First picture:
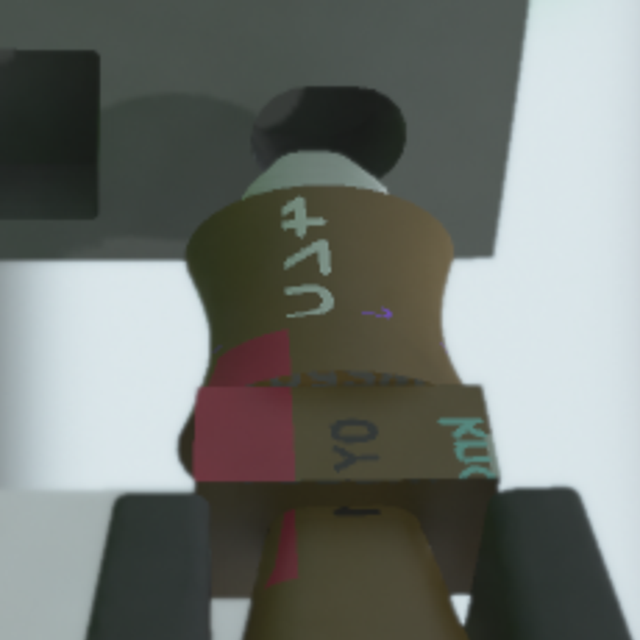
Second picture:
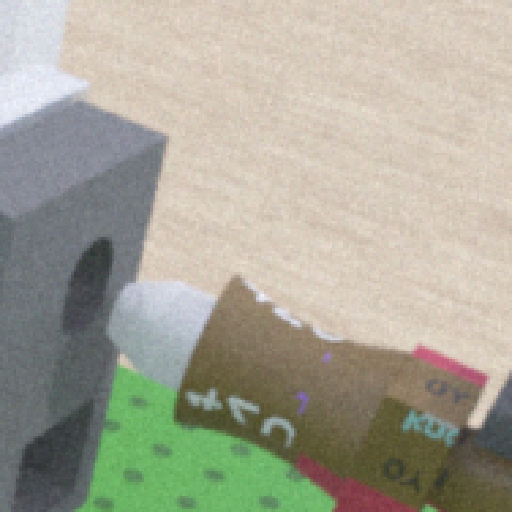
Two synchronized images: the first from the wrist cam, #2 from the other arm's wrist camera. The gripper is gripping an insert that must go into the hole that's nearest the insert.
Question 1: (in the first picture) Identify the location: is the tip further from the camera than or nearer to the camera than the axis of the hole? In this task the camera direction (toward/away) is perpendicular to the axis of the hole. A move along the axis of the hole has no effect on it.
further
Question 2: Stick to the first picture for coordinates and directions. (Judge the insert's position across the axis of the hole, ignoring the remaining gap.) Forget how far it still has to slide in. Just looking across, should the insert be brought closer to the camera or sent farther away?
closer
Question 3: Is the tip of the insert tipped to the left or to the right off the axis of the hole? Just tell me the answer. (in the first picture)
right
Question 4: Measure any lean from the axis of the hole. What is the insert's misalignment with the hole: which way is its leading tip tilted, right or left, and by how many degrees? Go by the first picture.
Right, 7.4 degrees
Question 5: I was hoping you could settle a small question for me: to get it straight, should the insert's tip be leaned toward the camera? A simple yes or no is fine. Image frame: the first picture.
No
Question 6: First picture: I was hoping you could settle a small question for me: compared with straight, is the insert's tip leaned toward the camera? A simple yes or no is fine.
Yes
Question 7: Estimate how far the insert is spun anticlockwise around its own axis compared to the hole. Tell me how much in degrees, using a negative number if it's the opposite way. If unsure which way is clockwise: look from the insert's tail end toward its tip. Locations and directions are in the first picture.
3.0
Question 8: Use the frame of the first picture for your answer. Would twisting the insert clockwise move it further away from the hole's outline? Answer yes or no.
No
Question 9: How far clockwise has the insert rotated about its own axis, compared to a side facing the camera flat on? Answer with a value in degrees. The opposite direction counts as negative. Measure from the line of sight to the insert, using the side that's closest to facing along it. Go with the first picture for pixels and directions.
6.1
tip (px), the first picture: (312, 176)
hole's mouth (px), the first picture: (329, 138)
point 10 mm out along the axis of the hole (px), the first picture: (342, 172)
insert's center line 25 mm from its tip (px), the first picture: (324, 306)
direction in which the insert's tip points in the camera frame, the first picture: [0.00, -0.55, 0.83]
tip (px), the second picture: (119, 309)
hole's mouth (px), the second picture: (87, 288)
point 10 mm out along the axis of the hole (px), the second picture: (135, 312)
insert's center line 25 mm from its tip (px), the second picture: (251, 371)
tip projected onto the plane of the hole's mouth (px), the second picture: (93, 296)
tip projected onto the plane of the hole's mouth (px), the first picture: (306, 157)
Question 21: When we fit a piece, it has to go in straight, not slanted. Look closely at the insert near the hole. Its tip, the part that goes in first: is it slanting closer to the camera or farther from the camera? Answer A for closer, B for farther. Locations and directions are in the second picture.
A
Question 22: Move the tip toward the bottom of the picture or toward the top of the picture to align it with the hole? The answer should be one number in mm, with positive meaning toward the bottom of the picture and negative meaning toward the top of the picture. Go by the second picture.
-0.7
